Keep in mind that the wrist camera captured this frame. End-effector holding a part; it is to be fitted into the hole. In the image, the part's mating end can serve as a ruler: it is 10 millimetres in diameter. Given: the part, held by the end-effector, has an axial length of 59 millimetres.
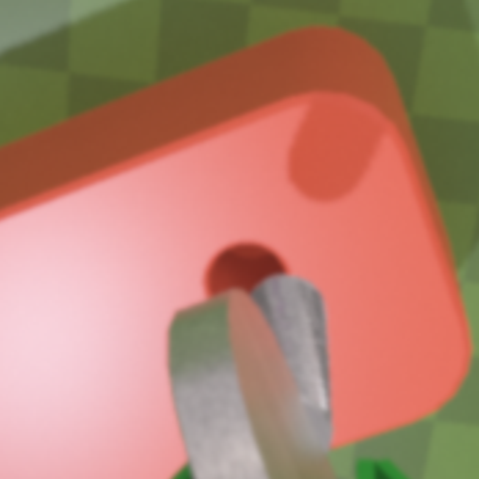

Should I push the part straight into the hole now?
Not yet. Shift the part 5 mm left and 6 mm farther from the camera. Then guide it straight in.
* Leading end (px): [286, 311]
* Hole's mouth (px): [247, 283]
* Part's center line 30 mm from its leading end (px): [286, 436]
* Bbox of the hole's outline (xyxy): [207, 245, 287, 319]
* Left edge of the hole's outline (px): [207, 282]
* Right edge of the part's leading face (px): [326, 312]
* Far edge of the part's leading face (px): [285, 347]
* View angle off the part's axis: 25°
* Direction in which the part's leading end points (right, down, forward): [0.00, -0.58, 0.82]
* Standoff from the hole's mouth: 20 mm
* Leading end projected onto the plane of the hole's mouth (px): [286, 244]
